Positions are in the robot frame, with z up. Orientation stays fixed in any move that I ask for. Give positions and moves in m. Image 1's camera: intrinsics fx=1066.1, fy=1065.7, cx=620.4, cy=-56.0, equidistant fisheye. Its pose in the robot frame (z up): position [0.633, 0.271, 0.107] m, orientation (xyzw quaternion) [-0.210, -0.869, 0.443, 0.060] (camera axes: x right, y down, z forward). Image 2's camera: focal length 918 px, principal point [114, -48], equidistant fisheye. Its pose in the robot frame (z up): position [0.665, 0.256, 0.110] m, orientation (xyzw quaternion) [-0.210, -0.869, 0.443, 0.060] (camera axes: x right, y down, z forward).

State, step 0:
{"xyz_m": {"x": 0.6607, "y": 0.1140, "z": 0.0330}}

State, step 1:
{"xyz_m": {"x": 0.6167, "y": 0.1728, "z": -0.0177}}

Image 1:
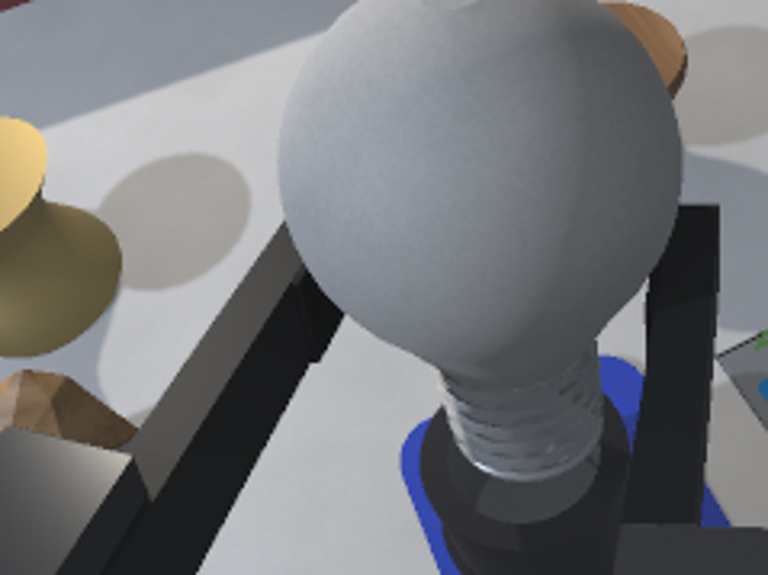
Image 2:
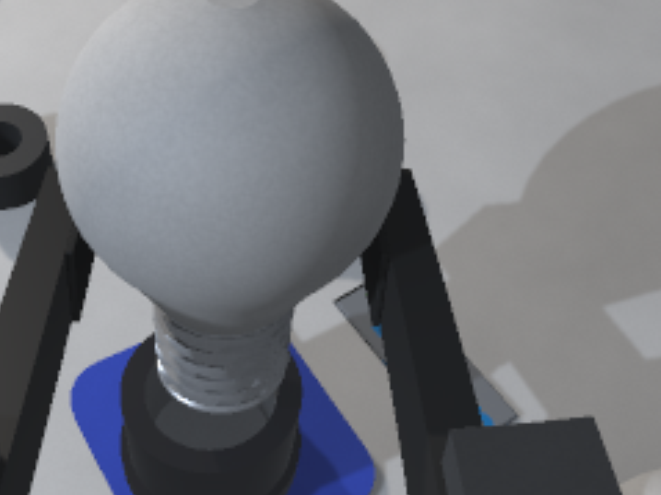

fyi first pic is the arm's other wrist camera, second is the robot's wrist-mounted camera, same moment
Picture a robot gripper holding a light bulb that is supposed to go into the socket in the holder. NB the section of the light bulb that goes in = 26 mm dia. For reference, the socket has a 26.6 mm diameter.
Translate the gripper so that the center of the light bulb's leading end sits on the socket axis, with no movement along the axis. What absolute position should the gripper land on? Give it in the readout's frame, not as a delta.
{"x": 0.6195, "y": 0.1738, "z": -0.0177}

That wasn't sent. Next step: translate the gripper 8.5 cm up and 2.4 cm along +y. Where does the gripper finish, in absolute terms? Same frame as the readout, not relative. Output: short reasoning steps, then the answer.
Now at {"x": 0.6167, "y": 0.1728, "z": -0.0177}
Move by {"x": 0.0000, "y": 0.0240, "z": 0.0850}
x: 0.6167 + 0.0000 = 0.6167
y: 0.1728 + 0.0240 = 0.1968
z: -0.0177 + 0.0850 = 0.0673
So: {"x": 0.6167, "y": 0.1968, "z": 0.0673}

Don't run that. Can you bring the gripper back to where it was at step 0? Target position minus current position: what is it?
{"x": 0.0440, "y": -0.0588, "z": 0.0507}
